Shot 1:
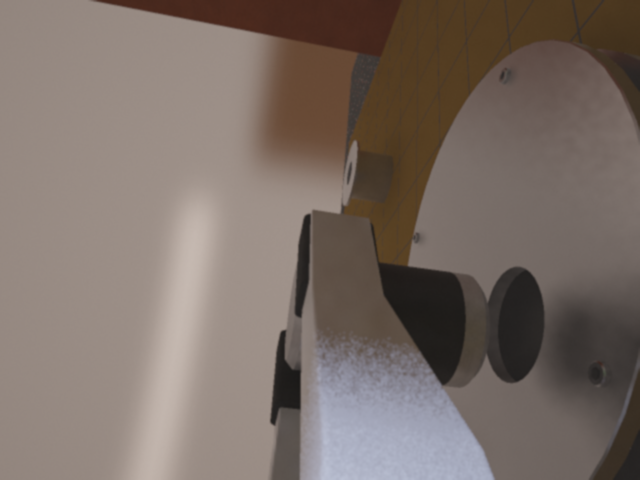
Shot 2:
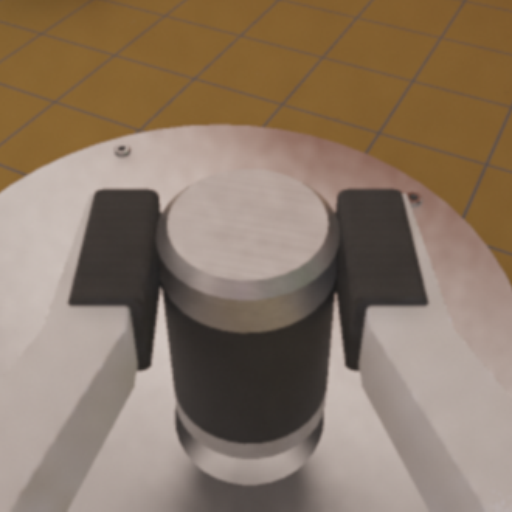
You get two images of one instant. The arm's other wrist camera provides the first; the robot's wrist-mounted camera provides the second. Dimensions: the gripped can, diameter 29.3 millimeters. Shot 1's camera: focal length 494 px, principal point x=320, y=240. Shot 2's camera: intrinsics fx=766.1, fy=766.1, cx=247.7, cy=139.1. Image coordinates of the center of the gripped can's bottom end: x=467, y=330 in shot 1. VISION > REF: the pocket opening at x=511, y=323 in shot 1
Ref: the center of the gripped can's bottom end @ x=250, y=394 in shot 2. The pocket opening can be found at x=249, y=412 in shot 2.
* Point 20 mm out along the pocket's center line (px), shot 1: x=441, y=314
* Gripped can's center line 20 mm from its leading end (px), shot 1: x=393, y=321
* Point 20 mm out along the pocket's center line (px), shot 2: x=249, y=353
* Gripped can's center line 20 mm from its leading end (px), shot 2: x=249, y=328
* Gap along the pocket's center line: 13.9 mm
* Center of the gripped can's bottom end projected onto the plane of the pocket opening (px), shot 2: x=250, y=434
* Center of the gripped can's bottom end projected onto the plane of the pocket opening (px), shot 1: x=517, y=337

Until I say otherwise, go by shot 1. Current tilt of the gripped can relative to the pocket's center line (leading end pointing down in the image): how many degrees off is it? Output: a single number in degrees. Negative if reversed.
-1

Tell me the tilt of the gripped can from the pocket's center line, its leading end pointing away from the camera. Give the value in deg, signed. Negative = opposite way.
0

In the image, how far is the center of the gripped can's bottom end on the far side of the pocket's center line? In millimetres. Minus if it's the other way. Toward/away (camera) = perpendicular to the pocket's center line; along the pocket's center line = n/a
-3.8

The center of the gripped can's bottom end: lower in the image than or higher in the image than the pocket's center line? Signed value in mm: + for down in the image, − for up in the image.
+3.4

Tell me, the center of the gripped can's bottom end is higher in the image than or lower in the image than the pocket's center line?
Lower
